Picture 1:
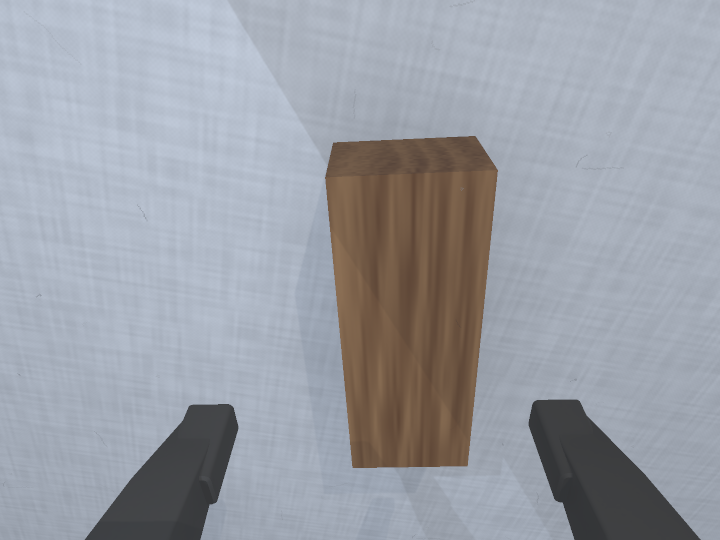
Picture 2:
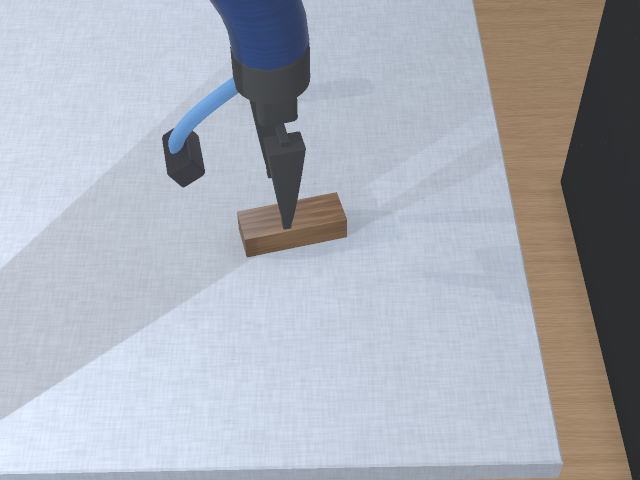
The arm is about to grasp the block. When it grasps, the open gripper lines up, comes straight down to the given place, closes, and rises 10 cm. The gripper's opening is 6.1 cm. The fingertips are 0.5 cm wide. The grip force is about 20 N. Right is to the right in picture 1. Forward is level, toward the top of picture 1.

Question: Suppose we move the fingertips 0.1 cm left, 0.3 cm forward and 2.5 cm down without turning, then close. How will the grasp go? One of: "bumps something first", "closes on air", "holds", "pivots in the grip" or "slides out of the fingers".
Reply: closes on air
